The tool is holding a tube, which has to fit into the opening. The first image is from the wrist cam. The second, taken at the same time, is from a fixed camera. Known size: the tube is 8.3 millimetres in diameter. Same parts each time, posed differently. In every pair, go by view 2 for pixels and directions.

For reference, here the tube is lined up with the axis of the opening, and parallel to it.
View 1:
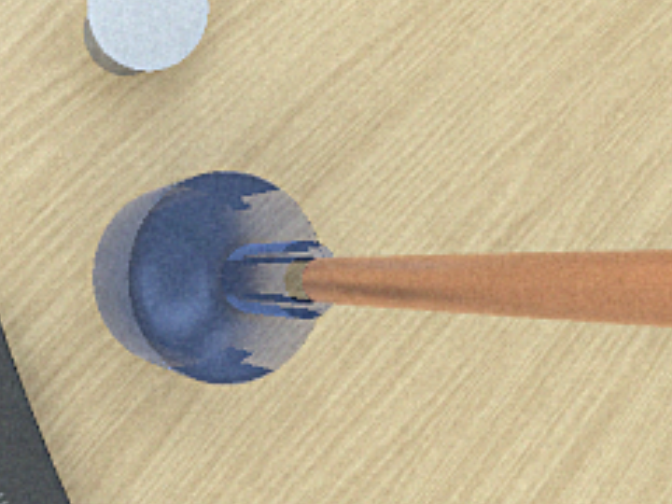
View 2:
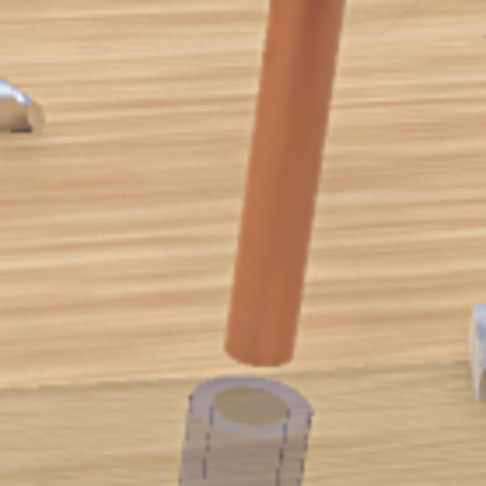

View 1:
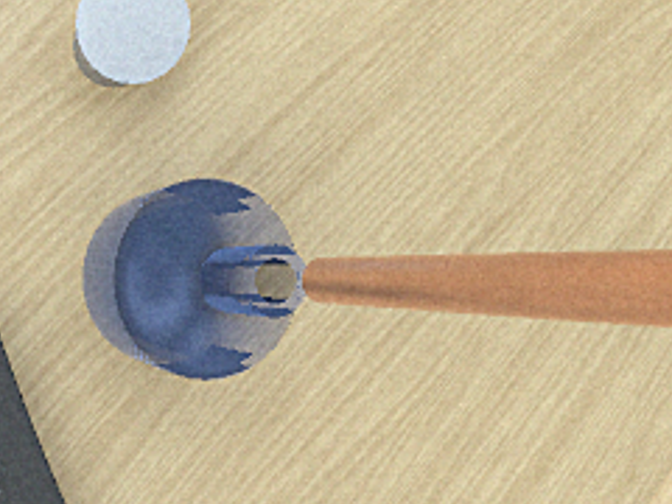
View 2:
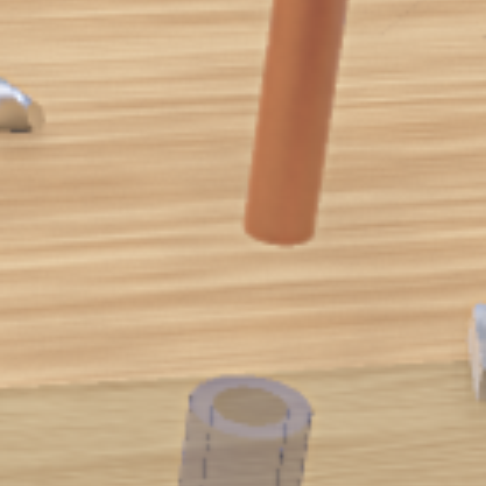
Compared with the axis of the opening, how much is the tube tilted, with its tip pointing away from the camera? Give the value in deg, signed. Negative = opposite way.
+0.1
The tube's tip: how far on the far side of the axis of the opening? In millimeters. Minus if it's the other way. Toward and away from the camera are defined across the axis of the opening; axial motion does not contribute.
0
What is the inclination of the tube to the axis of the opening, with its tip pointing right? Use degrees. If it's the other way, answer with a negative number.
+0.1
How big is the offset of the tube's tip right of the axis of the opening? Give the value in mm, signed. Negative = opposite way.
0
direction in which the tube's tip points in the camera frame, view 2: [-0.09, 0.83, 0.55]
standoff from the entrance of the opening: 24 mm
